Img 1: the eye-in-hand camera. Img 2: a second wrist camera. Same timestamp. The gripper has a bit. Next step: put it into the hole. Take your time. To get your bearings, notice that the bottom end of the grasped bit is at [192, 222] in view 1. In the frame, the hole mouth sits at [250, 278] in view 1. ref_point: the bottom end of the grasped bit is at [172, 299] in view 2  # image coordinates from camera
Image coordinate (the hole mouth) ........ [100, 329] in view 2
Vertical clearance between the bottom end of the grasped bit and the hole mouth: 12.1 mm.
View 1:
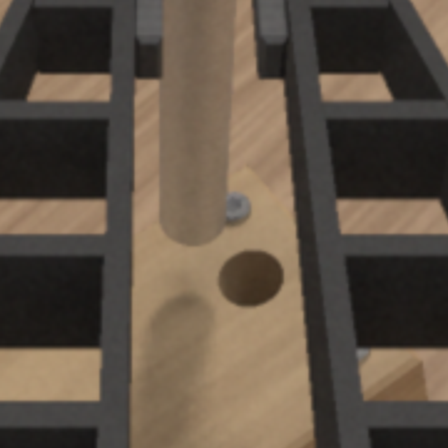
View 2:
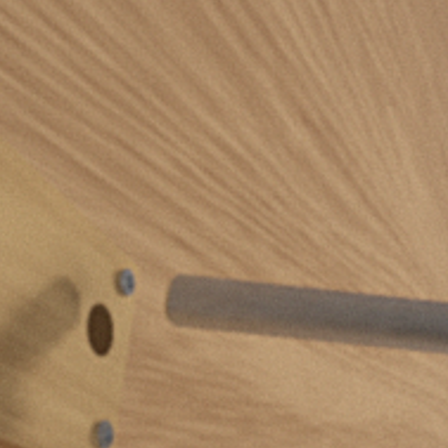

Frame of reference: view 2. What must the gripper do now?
Swing the bit's back end 9.1° toward the top of the picture and 6.3° nearer to the camera, pivoting on its leading end. Move the bit 4 mm toward the bottom of the picture and 3 mm further from the camera. Then guide it straight in.
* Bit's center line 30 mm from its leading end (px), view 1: [197, 37]
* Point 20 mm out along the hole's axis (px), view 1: [223, 170]
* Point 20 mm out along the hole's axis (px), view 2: [236, 323]
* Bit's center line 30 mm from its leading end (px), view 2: [384, 321]
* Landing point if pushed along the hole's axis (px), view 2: [88, 303]
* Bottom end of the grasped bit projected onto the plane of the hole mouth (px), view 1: [210, 284]
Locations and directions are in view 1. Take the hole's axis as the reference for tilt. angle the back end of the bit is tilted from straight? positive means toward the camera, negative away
+2.3°
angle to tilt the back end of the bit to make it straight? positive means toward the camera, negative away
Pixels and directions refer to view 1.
-2.3°
